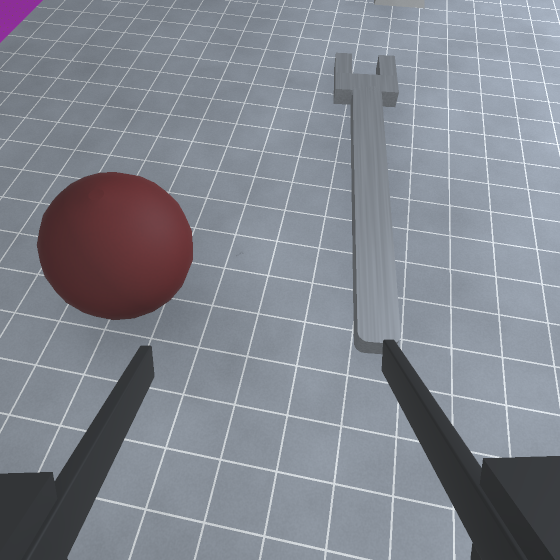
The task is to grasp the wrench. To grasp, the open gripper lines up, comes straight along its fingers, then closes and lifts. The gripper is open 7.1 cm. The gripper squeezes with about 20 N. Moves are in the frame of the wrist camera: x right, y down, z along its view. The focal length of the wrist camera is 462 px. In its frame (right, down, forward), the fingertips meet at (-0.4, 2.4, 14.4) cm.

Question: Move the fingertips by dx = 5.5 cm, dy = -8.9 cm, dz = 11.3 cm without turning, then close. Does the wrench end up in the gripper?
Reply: Yes.
